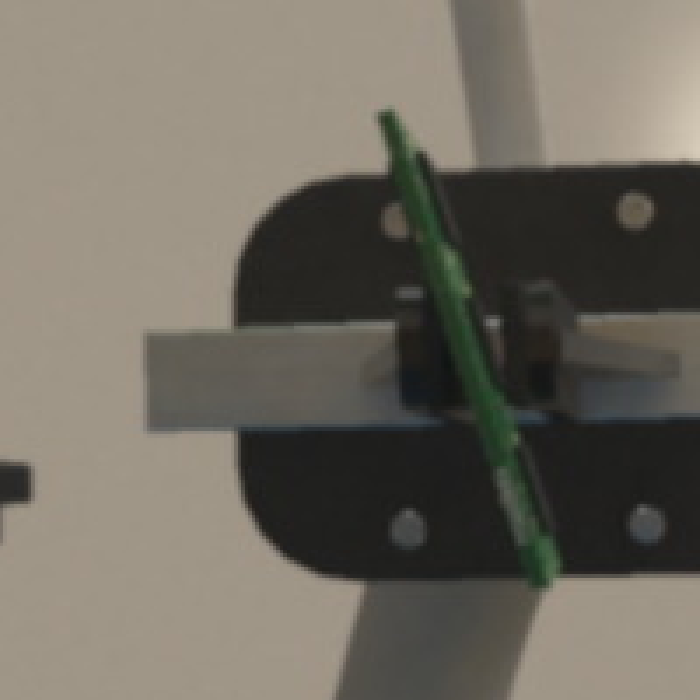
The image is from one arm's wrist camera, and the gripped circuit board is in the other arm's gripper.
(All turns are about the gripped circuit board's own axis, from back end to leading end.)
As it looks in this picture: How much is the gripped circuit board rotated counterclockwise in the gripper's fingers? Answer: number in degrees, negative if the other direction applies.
16

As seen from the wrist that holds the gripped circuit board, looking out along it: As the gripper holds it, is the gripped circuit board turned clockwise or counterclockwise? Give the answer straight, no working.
Clockwise

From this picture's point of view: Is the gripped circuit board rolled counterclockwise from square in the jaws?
Yes

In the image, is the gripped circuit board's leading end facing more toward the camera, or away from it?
Toward

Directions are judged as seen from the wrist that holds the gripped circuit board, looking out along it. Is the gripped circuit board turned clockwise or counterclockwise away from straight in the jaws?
Clockwise
